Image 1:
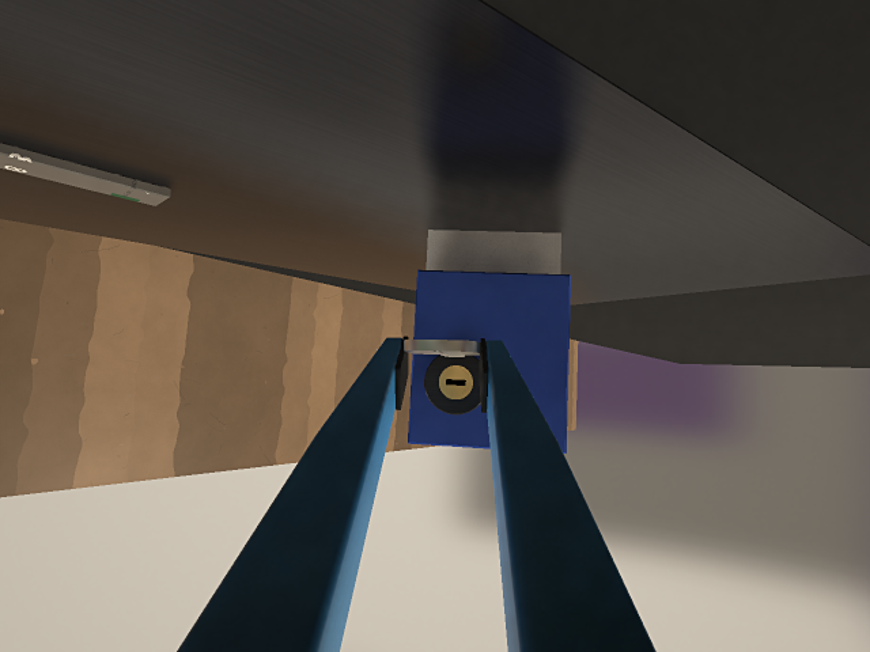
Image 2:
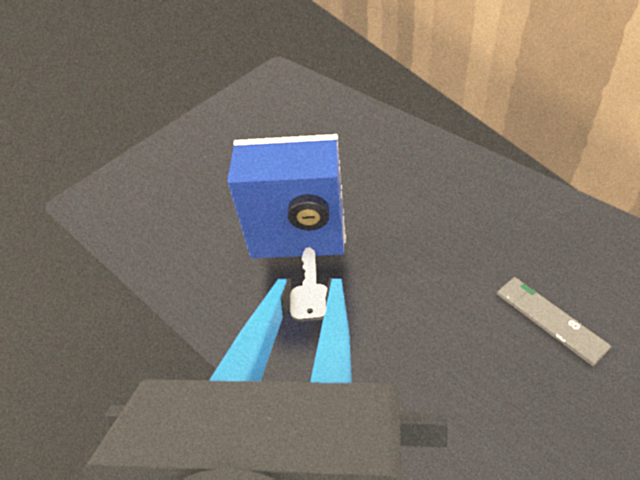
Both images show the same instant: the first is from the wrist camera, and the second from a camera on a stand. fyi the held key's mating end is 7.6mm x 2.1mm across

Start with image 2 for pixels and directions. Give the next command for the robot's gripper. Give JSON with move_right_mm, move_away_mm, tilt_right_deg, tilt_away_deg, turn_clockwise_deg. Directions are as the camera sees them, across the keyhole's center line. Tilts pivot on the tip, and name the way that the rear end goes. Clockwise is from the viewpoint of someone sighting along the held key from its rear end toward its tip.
{"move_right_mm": -0.6, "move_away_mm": -10.4, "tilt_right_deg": -3, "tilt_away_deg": 1, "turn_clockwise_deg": 1}
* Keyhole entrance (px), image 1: (455, 382)
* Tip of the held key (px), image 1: (457, 354)
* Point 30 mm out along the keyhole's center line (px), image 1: (451, 382)
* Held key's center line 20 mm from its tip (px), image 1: (450, 351)
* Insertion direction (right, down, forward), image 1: [0.09, 0.11, 0.99]
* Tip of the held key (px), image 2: (308, 248)
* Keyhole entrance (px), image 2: (308, 217)
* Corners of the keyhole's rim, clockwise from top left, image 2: (301, 216), (314, 215), (315, 218), (302, 218)
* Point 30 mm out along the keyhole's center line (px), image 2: (306, 256)
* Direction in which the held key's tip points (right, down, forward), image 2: [-0.04, -0.76, 0.65]
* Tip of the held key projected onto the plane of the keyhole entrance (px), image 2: (308, 228)
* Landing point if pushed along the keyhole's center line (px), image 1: (459, 356)
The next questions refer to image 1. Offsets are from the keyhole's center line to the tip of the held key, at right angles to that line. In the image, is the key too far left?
No
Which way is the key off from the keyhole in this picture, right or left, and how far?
Right, 1.3 mm
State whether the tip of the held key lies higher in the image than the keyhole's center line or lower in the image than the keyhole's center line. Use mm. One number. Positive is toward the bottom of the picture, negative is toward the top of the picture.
-10.3
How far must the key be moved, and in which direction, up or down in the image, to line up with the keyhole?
10.3 mm down
